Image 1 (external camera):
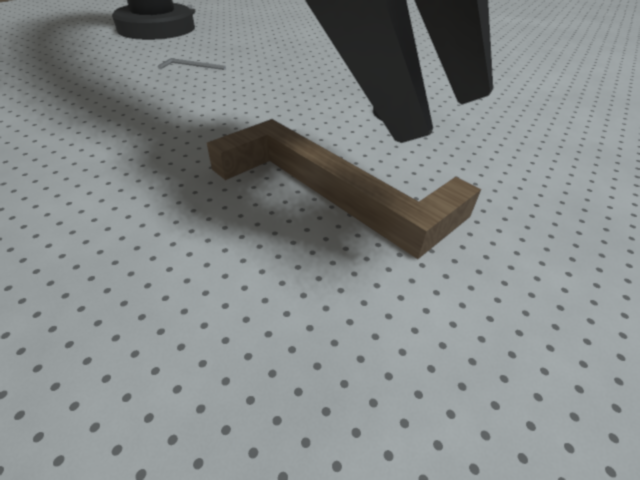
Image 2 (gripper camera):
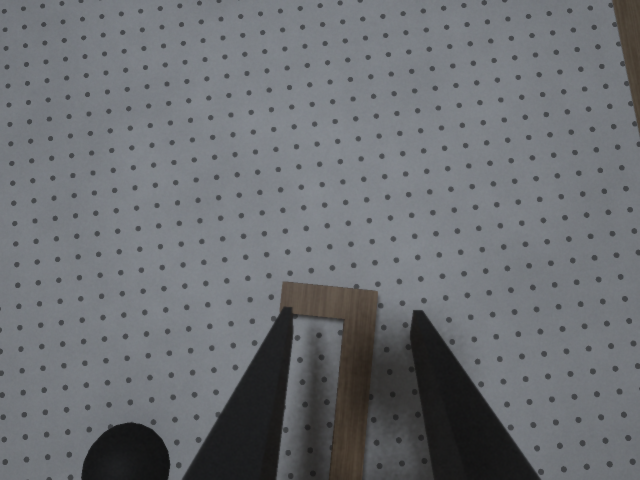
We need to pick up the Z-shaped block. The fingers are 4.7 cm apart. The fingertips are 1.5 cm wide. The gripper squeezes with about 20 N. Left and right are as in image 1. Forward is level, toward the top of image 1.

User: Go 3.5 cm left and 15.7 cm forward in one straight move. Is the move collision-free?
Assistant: Yes.
